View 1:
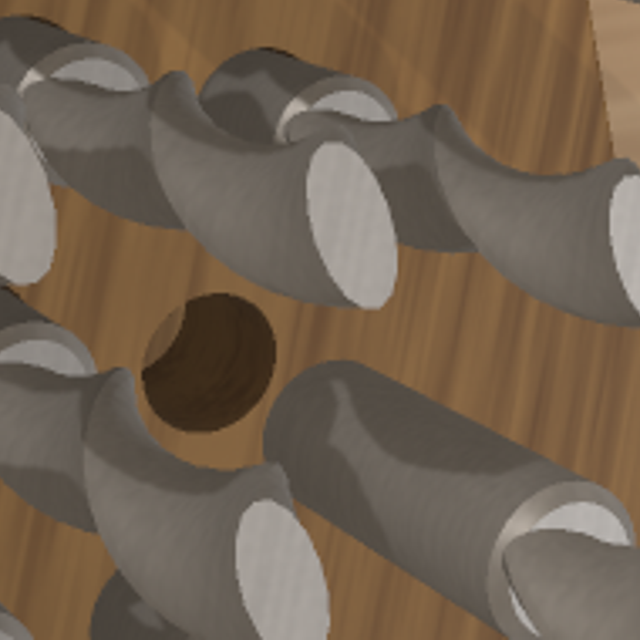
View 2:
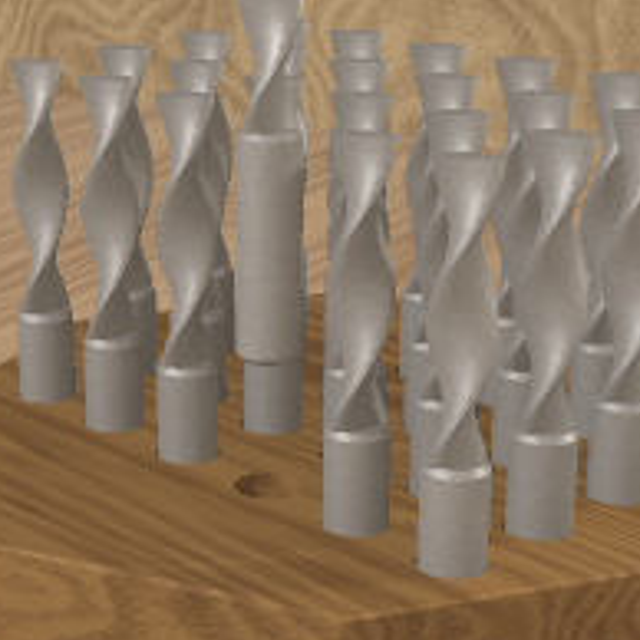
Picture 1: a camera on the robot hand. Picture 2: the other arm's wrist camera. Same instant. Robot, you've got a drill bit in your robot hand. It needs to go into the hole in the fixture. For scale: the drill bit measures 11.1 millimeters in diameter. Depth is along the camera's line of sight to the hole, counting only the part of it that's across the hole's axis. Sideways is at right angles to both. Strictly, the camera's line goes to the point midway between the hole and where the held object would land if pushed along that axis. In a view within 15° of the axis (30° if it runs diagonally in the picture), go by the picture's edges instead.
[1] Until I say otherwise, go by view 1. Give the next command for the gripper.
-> It's lined up and straight, so push it straight in.
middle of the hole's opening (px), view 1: [210, 363]
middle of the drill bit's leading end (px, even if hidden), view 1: [324, 427]
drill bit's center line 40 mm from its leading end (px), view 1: [575, 573]
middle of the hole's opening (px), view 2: [268, 485]
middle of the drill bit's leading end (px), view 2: [268, 357]
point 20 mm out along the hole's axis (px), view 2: [268, 378]
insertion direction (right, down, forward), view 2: [0.03, 0.93, 0.36]
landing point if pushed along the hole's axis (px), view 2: [268, 485]
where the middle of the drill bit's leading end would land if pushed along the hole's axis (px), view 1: [211, 362]
